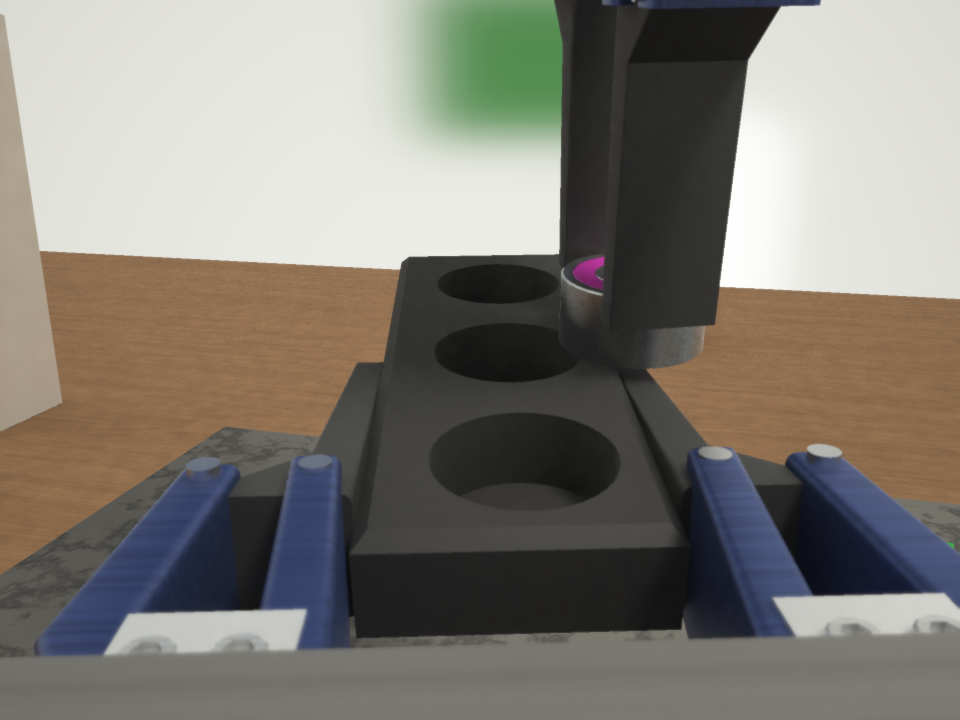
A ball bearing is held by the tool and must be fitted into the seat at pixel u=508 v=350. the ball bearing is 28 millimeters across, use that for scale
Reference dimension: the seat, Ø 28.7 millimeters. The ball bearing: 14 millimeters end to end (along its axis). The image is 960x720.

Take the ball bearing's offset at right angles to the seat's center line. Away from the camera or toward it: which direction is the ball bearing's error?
Away from the camera.

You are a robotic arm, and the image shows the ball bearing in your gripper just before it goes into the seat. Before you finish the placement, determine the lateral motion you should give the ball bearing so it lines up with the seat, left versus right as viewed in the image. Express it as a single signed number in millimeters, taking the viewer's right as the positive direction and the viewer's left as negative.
-24 mm
